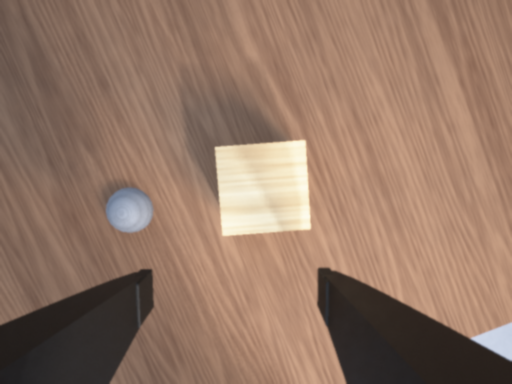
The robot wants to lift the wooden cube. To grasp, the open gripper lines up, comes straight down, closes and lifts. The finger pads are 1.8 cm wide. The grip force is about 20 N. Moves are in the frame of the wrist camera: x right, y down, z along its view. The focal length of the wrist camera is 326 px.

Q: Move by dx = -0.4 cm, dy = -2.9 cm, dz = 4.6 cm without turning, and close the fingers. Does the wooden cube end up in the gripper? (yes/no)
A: no

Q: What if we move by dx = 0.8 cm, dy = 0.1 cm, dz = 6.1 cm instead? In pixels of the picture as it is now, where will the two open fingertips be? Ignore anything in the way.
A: (192, 264) and (312, 263)

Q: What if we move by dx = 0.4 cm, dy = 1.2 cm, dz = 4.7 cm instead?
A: (182, 285) and (310, 284)
